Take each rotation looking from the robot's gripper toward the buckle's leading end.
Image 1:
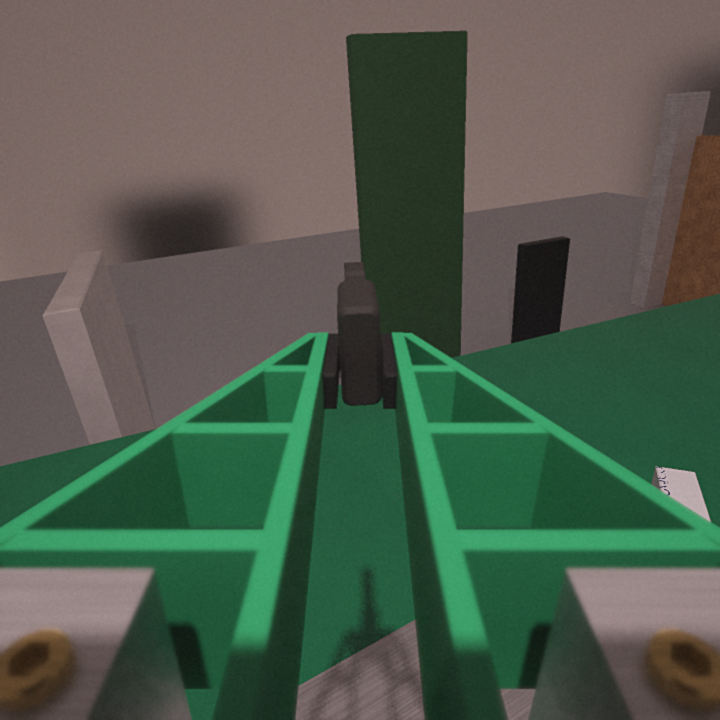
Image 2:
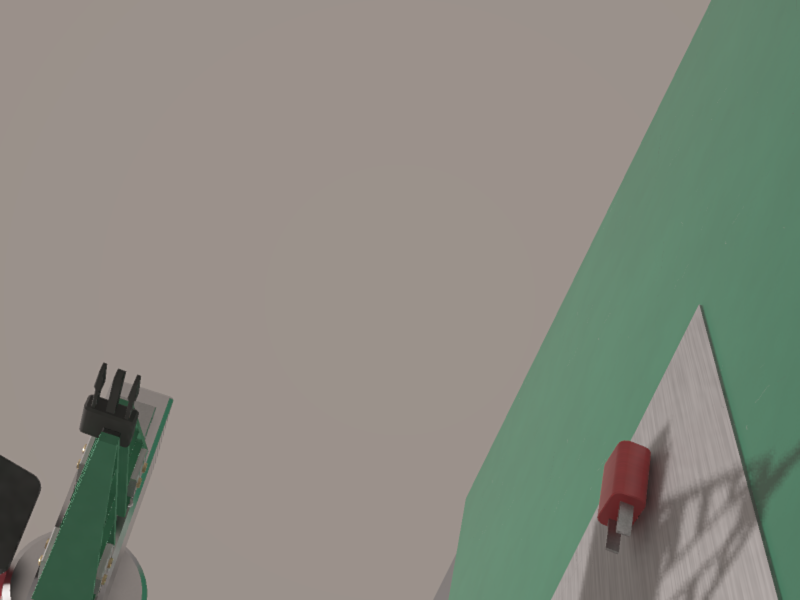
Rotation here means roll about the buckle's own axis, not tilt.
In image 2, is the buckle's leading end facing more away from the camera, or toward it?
toward
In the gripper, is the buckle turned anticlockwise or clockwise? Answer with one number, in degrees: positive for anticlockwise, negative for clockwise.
2
